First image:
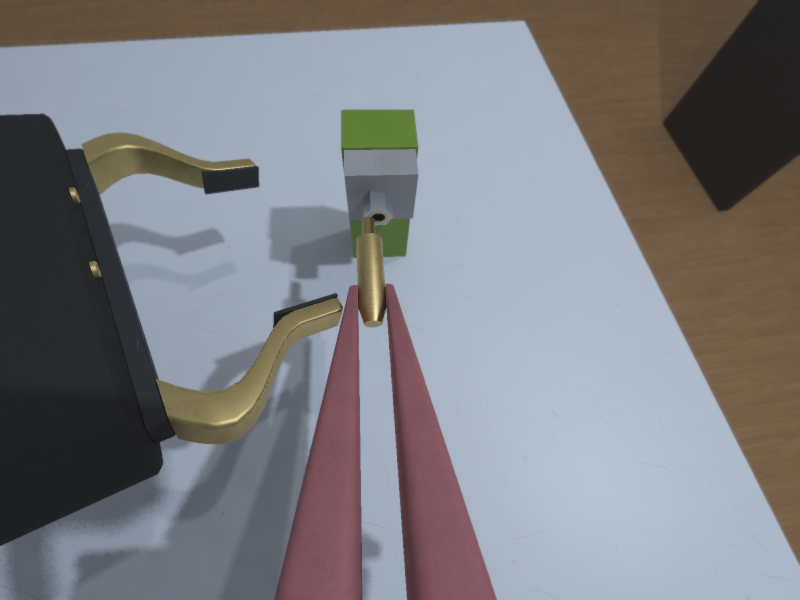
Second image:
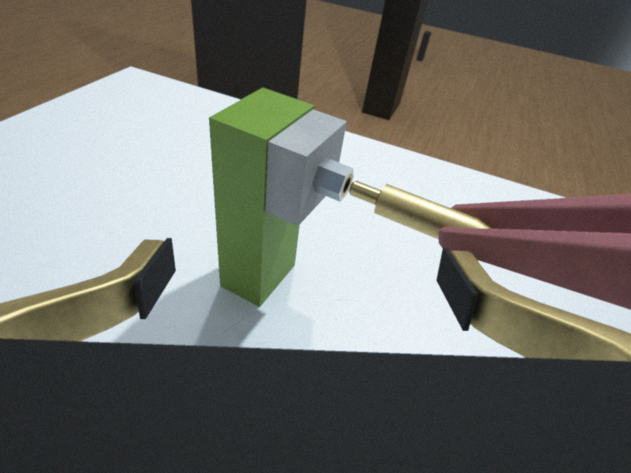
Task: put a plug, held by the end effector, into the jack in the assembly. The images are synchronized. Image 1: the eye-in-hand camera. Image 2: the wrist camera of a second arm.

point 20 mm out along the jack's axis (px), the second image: (398, 206)
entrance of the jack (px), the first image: (378, 217)
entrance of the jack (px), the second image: (346, 185)
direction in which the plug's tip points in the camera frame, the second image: [-0.87, -0.40, 0.28]
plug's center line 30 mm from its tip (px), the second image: (435, 220)
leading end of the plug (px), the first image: (368, 219)

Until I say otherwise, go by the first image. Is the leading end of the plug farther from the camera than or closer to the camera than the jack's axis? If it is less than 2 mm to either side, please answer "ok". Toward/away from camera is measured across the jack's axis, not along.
closer

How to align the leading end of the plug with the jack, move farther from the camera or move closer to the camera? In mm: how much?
farther, 3 mm
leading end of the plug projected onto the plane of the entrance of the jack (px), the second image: (343, 183)
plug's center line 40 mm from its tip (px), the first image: (372, 303)
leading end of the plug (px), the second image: (351, 187)

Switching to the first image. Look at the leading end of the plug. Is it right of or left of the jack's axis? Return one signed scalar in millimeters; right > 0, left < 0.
-4

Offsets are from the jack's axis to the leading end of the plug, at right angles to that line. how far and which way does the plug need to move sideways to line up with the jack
4 mm right
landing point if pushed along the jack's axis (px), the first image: (367, 213)
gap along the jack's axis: 3 mm
